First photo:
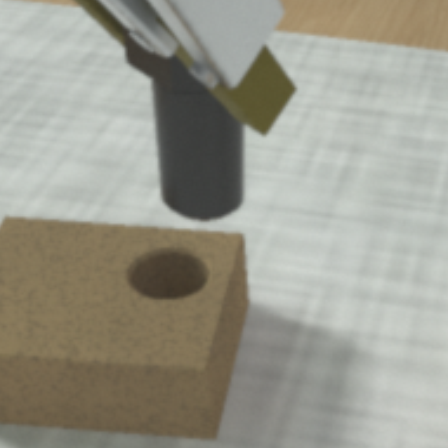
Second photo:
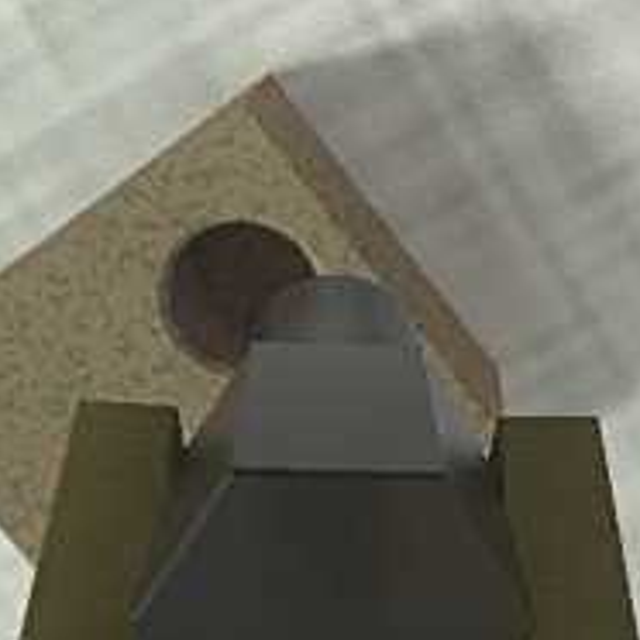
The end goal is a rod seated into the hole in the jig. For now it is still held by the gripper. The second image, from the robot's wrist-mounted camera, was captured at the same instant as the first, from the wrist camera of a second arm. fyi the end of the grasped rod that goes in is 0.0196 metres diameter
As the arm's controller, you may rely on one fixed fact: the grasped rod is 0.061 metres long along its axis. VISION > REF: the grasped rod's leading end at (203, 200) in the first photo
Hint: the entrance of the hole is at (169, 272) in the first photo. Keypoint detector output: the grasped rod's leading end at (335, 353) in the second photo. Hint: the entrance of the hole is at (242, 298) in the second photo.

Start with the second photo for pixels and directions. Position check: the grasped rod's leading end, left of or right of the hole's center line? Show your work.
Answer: Tip at (335, 353), hole at (242, 298)
Gap along the axis ≈ 26.7 mm
Pushed straight in, it lands at (350, 282)
Its miss has a component of 97.4 px right
Scale that way ≈ 7.64 px/mm
Offset = 97.4 / 7.64 = 12.7 mm
So: right
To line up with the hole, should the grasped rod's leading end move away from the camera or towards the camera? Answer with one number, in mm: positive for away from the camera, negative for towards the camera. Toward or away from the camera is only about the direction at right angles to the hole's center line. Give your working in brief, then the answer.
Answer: The second photo: tip at (335, 353), hole at (242, 298)
The first photo: tip at (203, 200), hole at (169, 272)
Let g be the gap along the axis, d the offset away from the second photo's camera, and s the offset to the right in the second photo
s ≈ 12.7 mm
In the second photo it looks 1.3 mm out along the axis: 0.34 g + 0.93 d - 0.1 s = 1.3
In the first photo it looks 15.5 mm out along the axis: 0.81 g - 0.17 d - 0.57 s = 15.5
Solving: g = 26.6 mm, d = -7.0 mm
So: 7.0
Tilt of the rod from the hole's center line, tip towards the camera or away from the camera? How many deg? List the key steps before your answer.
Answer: If it were straight, the rod would be seen about 21° from end-on
It's seen about 19° from end-on
Its rear end leans 21 - 19 = 2° towards the camera, so its tip points away from the camera
So: away, 2°
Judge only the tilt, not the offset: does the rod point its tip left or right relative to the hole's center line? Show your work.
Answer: Tip at (335, 353)
50 mm back along its center line: (334, 561)
If it were straight, that would be at (286, 574)
The difference has a component of 40.4 px right
At about 12.99 px/mm, that's 40.4 / 12.99 = 3.1 mm
Its rear end leans asin(3.1 / 50) = 4° that way, so its tip points left
So: left
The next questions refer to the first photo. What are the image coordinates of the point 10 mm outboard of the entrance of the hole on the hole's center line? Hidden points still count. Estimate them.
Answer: (164, 240)
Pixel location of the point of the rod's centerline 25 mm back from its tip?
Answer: (198, 99)
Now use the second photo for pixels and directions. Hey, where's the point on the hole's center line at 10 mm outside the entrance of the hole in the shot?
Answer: (231, 323)
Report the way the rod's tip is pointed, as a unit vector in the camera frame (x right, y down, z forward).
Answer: [-0.02, -0.06, 1.00]
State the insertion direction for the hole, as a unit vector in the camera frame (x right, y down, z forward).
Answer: [0.05, -0.09, 0.99]
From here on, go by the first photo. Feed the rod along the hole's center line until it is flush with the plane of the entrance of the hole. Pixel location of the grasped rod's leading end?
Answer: (213, 291)
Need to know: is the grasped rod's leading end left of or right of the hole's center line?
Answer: right
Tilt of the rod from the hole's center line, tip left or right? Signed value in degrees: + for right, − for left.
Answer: -4
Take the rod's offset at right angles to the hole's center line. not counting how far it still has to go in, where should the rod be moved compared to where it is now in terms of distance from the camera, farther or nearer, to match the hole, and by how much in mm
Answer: farther, 9.9 mm
